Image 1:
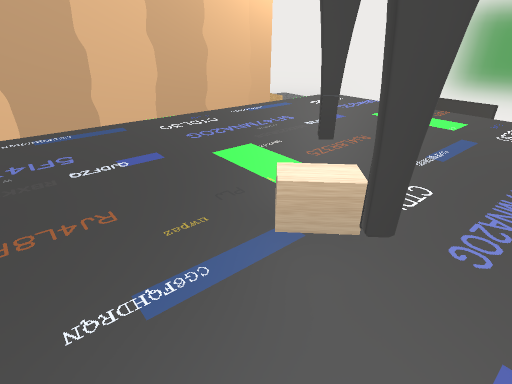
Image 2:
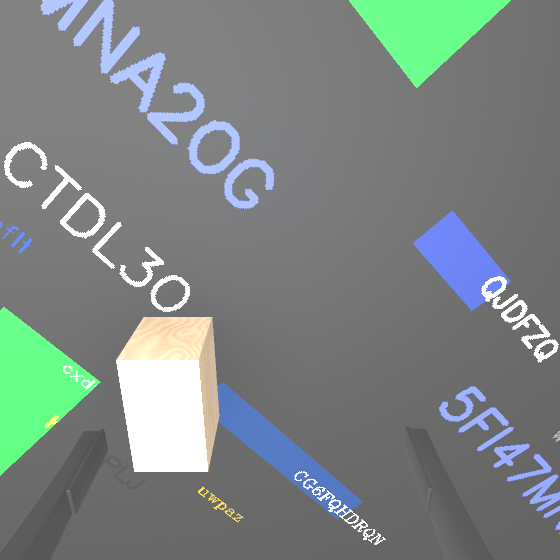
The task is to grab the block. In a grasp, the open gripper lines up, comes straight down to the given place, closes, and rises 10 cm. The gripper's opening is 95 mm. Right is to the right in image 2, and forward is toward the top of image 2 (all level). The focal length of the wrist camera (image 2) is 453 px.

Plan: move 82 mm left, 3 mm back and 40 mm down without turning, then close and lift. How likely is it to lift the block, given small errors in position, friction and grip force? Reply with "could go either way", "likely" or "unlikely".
unlikely
